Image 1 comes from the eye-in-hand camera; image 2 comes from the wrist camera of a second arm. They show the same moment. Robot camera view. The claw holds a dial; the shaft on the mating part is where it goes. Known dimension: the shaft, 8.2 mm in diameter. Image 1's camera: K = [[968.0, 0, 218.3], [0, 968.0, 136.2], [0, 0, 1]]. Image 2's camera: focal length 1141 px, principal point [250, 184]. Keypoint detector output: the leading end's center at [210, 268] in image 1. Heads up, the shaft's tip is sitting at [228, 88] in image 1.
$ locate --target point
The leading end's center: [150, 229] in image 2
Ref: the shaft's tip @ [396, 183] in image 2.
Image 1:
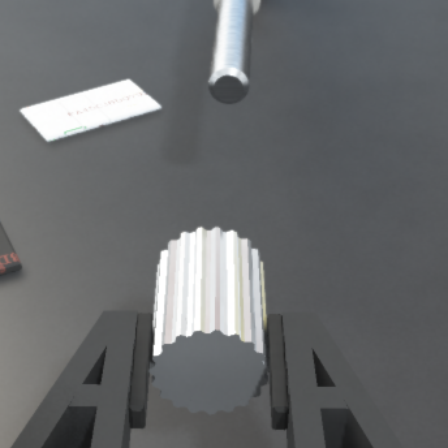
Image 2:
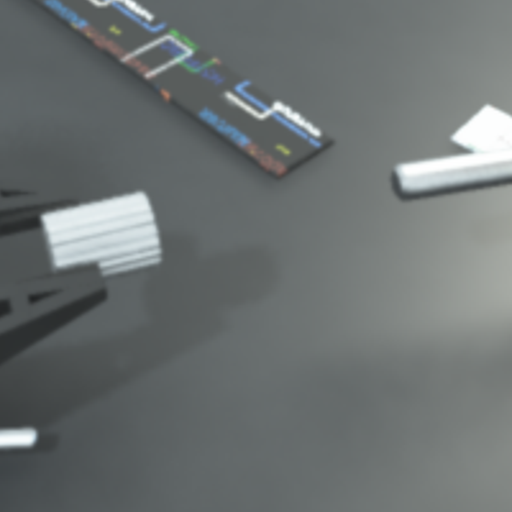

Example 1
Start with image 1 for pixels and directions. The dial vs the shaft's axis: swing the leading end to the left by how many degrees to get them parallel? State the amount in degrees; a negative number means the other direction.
-3
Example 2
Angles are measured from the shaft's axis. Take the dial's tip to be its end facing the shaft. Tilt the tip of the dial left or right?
Right
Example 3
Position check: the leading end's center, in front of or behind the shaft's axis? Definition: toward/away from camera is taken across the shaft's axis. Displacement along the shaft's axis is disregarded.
behind
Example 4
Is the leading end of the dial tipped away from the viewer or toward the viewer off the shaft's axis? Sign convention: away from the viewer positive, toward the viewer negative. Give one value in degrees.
-3
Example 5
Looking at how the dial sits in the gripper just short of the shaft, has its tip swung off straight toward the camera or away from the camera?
Its tip has swung 3° toward the camera.
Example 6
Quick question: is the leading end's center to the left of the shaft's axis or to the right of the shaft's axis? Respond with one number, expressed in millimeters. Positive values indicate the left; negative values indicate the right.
0
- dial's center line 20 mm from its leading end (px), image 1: [209, 367]
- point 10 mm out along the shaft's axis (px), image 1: [226, 112]
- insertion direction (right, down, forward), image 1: [0.05, -0.50, 0.87]
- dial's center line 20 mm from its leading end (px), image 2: [55, 251]
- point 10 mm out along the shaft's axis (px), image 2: [353, 190]
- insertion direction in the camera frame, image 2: [0.96, -0.15, 0.25]
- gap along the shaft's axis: 55 mm
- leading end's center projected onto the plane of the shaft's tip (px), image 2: [393, 190]
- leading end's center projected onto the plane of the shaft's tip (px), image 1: [226, 99]
